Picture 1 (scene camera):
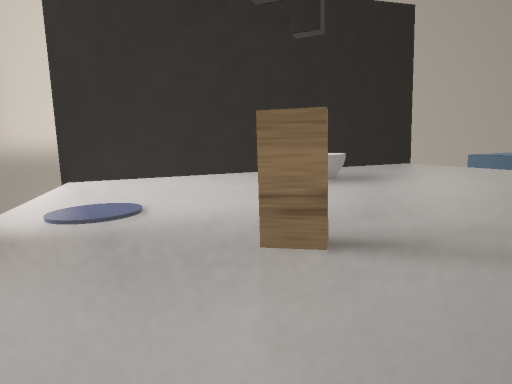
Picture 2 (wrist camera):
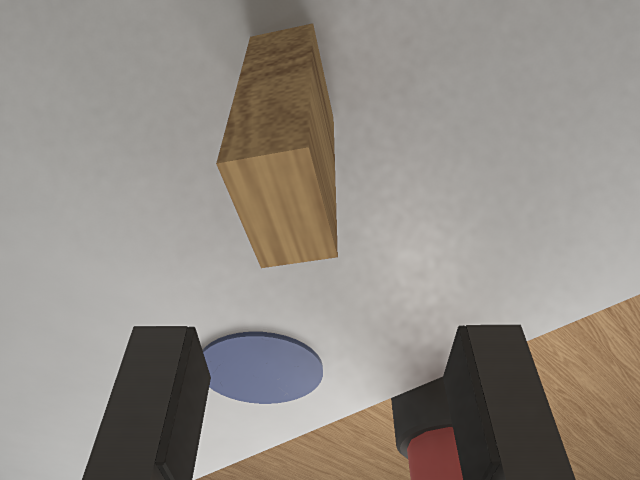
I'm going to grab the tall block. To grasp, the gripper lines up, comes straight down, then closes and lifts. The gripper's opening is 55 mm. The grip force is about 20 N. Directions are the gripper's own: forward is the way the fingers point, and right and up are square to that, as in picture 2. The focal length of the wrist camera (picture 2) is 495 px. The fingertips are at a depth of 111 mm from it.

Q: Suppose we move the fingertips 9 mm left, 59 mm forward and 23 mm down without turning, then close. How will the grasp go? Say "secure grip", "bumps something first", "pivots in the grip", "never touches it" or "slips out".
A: secure grip
